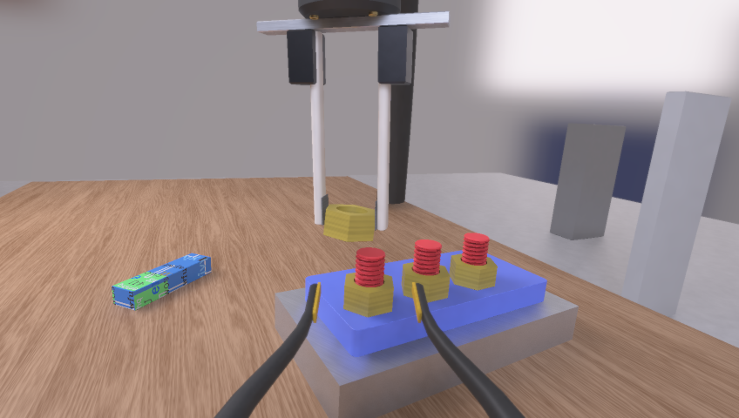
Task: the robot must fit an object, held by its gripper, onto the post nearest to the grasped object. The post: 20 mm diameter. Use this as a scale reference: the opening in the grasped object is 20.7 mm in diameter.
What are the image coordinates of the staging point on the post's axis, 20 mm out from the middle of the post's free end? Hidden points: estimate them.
(372, 222)
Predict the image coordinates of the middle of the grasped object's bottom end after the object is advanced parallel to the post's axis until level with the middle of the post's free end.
(348, 248)
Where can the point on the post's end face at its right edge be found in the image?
(384, 252)
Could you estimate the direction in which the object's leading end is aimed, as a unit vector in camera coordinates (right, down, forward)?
[-0.12, 0.98, 0.18]
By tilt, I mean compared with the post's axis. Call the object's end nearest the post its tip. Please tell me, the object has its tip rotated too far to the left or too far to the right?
Too far to the left.
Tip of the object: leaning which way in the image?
Left
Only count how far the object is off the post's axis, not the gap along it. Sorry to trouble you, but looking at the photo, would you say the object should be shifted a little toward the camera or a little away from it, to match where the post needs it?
toward
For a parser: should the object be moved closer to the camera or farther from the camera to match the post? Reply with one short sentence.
It should be moved closer to the camera.
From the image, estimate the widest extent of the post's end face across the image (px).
27
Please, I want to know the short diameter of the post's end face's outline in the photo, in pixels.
9
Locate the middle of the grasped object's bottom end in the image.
(349, 234)
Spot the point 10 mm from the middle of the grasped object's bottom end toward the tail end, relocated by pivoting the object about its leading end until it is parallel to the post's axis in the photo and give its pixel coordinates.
(349, 220)
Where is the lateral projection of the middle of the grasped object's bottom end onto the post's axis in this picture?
(371, 238)
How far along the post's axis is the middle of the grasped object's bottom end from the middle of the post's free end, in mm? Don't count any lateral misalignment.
9.7 mm
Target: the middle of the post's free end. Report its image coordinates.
(370, 252)
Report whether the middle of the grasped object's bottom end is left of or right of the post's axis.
Left
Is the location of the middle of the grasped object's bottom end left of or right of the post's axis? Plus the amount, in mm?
15.0 mm left
